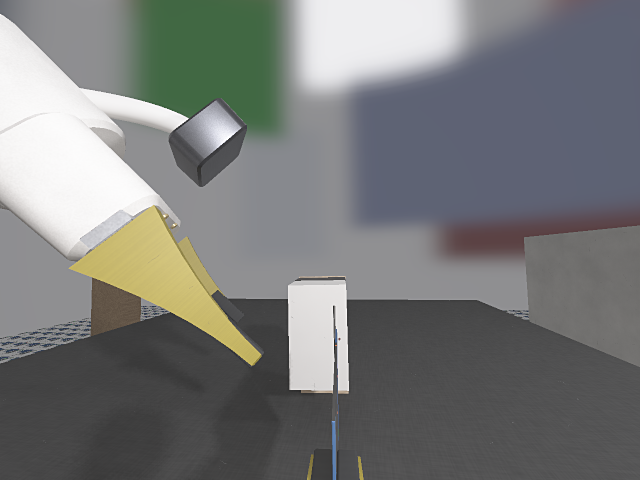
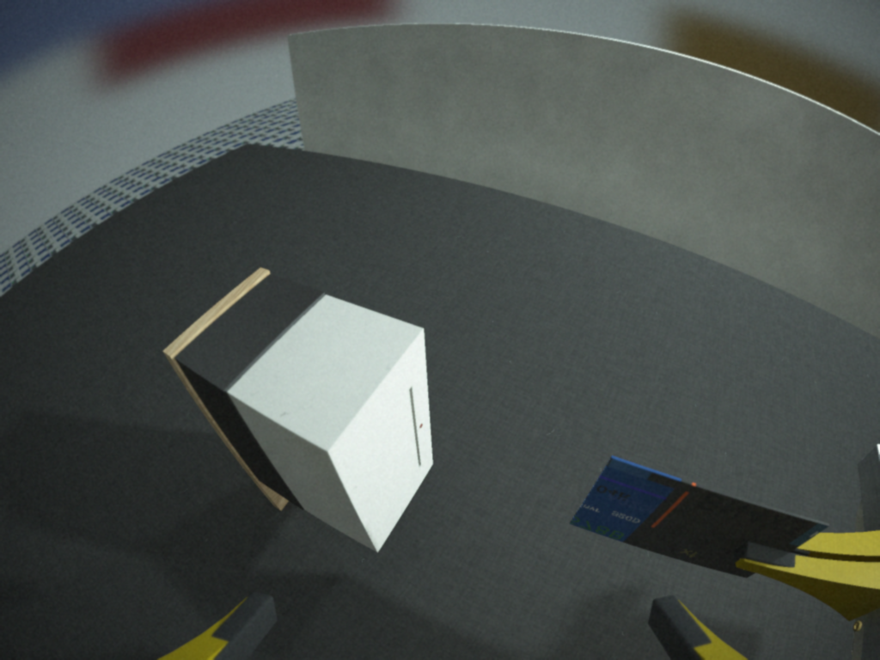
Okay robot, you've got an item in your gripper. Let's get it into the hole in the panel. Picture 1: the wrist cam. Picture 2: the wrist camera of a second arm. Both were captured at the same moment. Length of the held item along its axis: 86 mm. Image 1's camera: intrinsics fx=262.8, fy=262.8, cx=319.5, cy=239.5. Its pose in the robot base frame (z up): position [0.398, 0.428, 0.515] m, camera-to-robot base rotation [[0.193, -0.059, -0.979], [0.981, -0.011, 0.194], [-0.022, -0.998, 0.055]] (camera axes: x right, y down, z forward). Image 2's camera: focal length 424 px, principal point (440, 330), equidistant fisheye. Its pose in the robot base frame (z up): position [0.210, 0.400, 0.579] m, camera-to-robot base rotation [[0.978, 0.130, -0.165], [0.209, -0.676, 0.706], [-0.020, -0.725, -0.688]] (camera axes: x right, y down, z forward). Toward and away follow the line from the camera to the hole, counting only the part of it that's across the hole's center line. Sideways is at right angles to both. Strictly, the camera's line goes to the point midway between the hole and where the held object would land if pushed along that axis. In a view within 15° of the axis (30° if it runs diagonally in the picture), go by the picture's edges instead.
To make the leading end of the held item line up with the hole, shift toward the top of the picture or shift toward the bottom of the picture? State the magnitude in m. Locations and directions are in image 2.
down, 0.002 m
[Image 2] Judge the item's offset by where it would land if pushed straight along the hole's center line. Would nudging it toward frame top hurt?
Yes
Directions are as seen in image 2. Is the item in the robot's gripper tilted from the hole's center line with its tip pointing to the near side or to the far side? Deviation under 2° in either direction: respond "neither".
neither
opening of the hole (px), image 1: (334, 338)
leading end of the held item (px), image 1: (337, 375)
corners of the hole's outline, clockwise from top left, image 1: (332, 306), (335, 306), (336, 372), (334, 372)
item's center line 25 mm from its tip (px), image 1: (336, 399)
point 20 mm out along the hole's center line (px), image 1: (334, 347)
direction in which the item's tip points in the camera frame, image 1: [0.07, 0.05, 1.00]
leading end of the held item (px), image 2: (587, 495)
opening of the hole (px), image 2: (415, 433)
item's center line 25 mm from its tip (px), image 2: (651, 516)
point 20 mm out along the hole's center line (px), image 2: (464, 453)
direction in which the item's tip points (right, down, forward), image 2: [-0.89, -0.30, 0.34]
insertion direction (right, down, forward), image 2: [-0.89, -0.30, 0.34]
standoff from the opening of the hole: 0.067 m
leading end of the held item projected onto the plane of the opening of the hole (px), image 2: (418, 428)
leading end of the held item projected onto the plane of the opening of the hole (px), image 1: (337, 338)
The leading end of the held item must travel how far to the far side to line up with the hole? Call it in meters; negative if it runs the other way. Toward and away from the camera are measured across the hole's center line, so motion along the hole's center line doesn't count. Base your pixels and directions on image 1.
0.000
